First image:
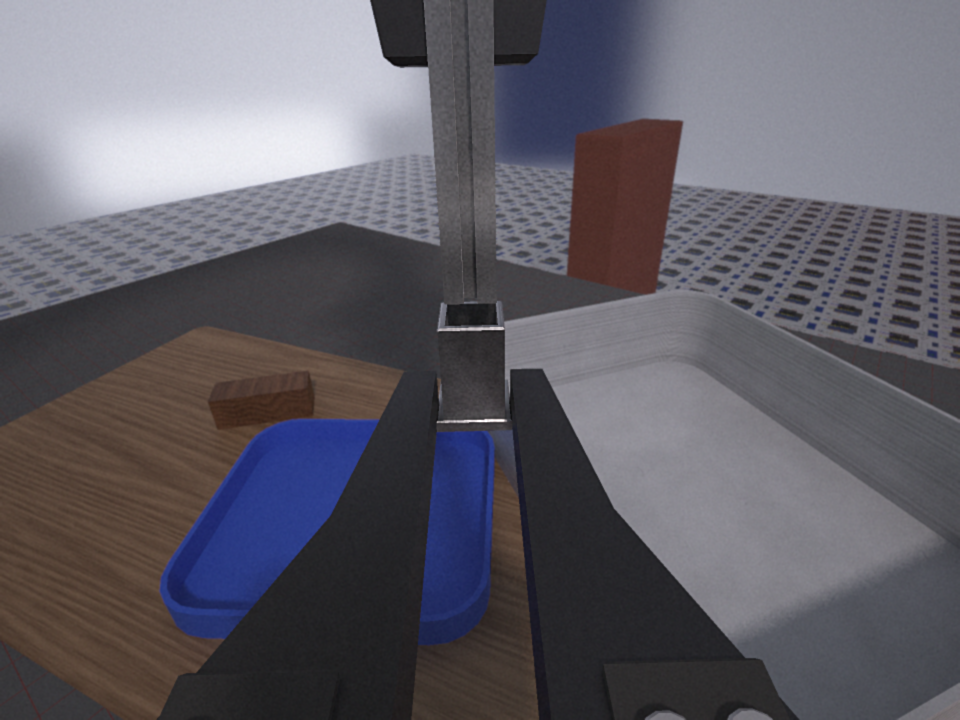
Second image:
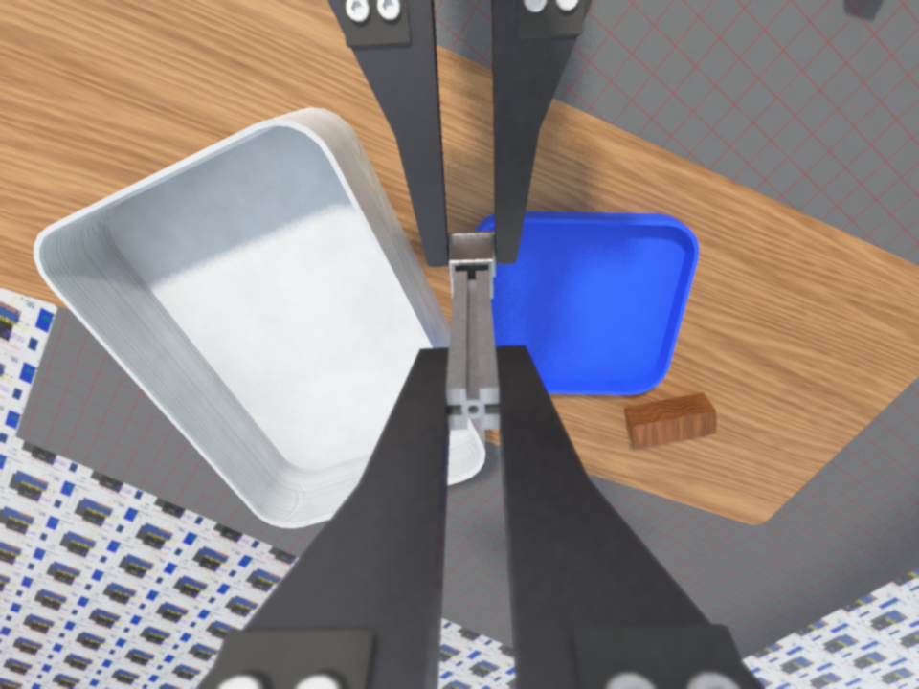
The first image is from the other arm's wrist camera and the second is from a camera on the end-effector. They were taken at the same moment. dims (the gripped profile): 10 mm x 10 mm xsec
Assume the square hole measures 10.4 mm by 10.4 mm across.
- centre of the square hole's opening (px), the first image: (471, 314)
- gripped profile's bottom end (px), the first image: (470, 293)
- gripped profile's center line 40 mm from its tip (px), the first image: (461, 61)
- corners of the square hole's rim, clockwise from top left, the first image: (447, 304), (495, 302), (497, 324), (444, 326)
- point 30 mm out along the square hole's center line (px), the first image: (466, 157)
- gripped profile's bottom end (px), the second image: (472, 286)
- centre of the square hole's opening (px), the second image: (472, 280)
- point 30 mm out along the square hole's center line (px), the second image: (472, 327)
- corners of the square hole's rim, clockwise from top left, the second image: (454, 265), (488, 264), (489, 295), (456, 296)
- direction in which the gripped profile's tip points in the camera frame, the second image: [0.01, -0.50, 0.87]
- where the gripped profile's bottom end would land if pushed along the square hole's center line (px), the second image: (472, 280)
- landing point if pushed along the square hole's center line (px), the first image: (471, 314)

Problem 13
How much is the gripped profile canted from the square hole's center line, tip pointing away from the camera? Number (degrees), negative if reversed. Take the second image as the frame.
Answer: 0

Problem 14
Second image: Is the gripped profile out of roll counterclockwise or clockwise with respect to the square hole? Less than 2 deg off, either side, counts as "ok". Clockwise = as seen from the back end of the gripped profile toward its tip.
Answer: ok

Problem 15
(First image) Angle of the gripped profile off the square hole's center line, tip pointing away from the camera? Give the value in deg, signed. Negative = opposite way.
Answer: 0

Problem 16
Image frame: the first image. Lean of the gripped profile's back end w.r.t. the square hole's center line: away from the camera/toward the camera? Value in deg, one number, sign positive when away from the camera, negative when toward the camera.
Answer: 0
